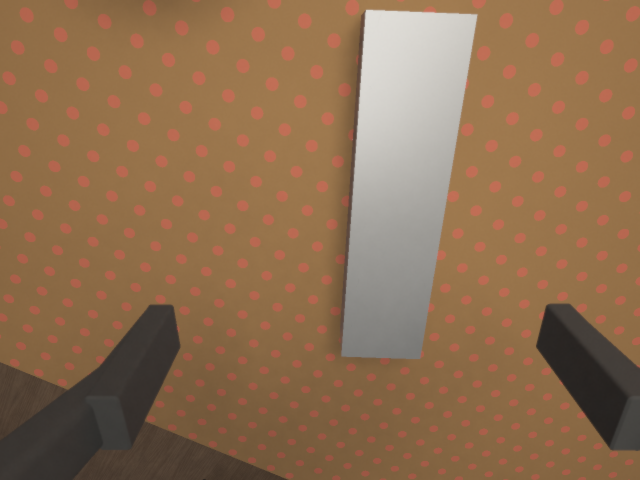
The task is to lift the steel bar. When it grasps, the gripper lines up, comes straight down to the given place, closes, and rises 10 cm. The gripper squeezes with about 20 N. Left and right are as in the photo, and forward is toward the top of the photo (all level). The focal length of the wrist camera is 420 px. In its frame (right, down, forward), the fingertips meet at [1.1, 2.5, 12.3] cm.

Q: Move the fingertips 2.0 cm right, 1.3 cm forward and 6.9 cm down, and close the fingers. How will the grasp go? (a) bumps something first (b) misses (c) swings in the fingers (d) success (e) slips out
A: d

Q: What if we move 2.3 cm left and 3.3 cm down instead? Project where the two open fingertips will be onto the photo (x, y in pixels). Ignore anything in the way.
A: [143, 272] and [433, 271]

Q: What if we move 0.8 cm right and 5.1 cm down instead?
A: [238, 251] and [500, 250]

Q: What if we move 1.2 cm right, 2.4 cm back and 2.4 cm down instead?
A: [240, 340] and [528, 340]

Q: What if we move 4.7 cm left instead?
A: [18, 325] and [379, 325]

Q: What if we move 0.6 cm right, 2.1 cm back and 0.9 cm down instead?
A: [213, 362] and [532, 361]

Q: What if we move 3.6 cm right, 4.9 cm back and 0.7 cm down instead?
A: [303, 428] and [603, 428]
